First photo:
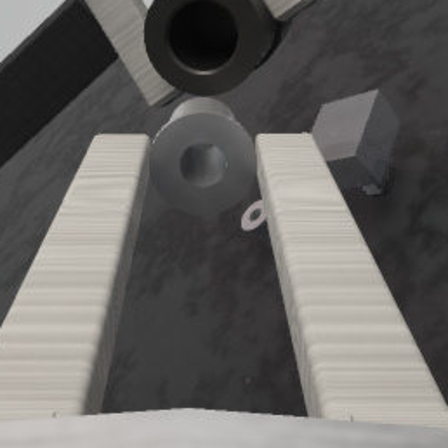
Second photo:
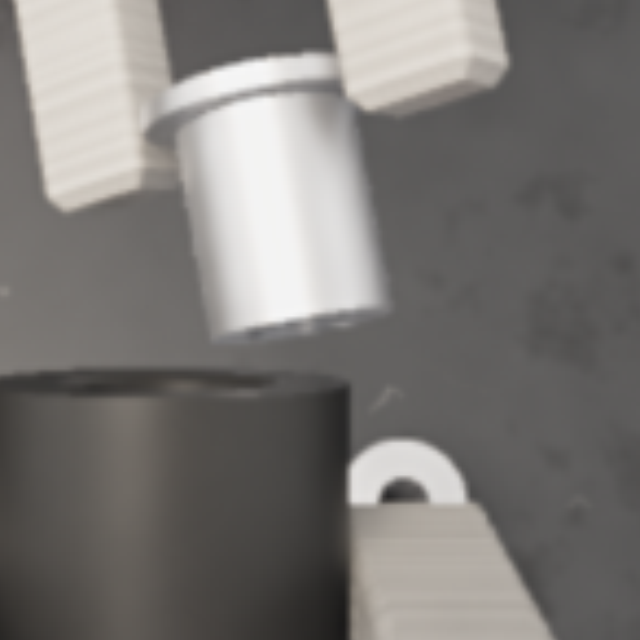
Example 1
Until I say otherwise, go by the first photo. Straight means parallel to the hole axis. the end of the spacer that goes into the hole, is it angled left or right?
left

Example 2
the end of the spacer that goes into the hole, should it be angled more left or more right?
right

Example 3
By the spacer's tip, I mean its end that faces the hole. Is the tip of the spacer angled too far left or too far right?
Too far left

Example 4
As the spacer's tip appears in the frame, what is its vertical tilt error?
Tip tilted up

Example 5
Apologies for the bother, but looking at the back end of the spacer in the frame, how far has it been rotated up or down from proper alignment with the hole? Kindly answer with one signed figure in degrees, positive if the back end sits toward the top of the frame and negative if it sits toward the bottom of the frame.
-2°

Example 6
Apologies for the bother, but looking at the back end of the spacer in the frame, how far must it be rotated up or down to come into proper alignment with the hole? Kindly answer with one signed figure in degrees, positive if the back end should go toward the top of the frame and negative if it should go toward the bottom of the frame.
+2°

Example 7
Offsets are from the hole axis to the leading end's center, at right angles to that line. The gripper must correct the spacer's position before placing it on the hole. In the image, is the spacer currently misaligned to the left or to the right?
To the right

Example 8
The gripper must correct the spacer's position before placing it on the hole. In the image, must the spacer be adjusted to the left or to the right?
To the left

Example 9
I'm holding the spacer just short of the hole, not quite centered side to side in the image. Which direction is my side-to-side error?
Rightward.

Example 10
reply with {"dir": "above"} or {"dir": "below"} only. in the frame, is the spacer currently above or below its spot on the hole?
{"dir": "below"}

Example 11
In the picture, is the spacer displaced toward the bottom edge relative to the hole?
Yes

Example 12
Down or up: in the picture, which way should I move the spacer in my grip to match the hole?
up
